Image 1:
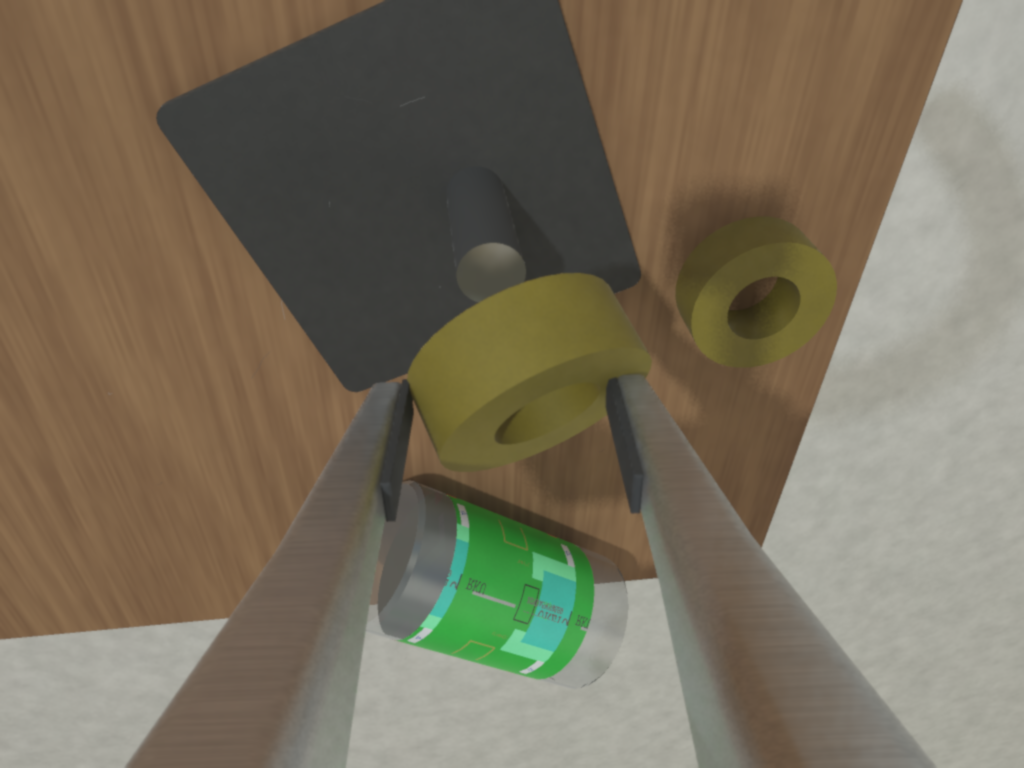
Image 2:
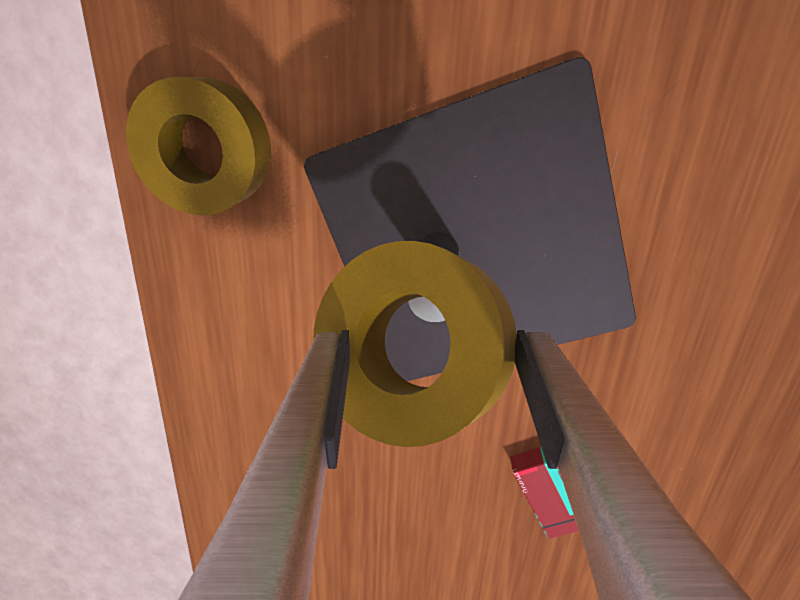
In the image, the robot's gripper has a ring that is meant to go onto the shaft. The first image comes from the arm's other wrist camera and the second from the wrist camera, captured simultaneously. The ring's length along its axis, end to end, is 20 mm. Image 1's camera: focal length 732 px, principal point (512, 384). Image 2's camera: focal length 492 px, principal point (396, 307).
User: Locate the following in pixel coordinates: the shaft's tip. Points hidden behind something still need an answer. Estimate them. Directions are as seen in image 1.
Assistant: (491, 274)
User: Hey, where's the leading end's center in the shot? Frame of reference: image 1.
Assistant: (511, 343)
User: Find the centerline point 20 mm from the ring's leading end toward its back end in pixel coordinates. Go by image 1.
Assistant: (547, 414)
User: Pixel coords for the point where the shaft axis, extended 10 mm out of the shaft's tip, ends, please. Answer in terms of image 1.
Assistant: (495, 293)
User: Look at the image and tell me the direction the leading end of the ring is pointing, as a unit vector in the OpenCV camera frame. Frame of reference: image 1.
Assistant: [-0.42, -0.84, 0.36]
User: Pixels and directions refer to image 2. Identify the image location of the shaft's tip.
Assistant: (434, 298)
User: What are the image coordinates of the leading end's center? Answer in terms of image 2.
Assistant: (426, 341)
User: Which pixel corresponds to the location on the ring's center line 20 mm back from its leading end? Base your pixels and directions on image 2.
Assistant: (400, 342)
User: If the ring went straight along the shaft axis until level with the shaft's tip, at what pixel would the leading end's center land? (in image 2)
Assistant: (430, 297)
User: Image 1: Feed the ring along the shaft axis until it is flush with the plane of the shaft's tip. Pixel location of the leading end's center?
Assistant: (496, 274)
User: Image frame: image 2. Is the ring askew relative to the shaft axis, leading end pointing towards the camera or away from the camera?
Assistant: away
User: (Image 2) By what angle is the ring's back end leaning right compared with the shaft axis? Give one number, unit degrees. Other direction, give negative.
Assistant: -19
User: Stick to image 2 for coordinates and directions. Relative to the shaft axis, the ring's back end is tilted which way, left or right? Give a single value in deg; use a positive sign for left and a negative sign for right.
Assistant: 19
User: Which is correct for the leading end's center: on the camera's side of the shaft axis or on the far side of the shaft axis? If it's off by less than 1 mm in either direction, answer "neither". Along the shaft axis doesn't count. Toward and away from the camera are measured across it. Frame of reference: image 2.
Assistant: neither
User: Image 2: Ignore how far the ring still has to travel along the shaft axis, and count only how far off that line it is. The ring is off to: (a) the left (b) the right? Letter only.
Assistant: a
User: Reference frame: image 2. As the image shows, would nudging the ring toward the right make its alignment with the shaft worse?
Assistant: No
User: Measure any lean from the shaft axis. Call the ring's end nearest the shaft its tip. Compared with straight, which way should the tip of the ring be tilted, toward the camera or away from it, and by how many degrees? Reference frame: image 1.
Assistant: Away from the camera, 29°
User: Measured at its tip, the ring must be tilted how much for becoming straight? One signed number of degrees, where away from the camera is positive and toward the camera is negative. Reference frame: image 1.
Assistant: +29°
